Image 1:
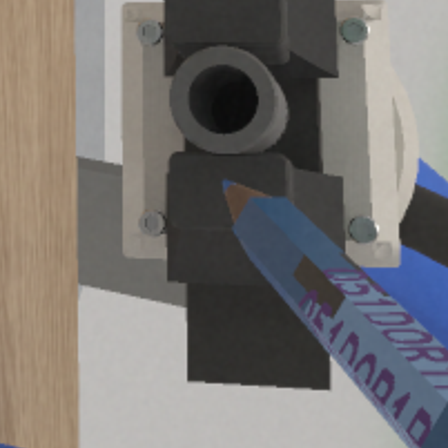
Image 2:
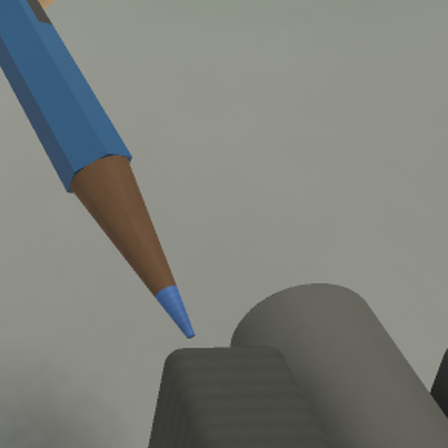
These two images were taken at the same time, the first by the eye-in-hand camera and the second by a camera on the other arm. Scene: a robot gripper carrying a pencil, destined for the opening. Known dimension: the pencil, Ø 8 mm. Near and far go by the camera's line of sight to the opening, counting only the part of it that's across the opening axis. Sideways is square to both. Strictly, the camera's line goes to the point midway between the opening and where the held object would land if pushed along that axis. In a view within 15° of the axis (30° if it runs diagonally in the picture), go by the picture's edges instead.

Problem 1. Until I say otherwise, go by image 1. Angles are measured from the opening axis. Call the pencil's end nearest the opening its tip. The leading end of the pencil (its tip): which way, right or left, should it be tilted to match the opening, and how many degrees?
Right, 18°

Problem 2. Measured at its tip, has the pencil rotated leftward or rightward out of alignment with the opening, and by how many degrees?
Leftward, 18°

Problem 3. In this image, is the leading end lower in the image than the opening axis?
yes

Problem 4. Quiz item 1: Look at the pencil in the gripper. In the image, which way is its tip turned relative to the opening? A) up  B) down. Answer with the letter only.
A

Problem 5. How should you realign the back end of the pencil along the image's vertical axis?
Tilt it up
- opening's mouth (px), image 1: (222,99)
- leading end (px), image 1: (225,182)
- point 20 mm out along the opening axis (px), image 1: (210,91)
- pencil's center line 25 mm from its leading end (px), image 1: (284,245)
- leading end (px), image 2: (191,336)
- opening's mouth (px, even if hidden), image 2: (299,333)
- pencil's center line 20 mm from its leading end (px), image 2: (93,164)
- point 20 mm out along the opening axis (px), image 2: (216,194)
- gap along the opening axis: 0.3 mm
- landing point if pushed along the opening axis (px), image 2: (192,338)
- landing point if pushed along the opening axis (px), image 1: (225,182)

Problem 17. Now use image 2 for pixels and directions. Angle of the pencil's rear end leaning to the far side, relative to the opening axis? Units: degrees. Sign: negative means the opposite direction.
-23

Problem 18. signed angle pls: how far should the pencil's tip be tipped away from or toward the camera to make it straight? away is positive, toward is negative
-23°
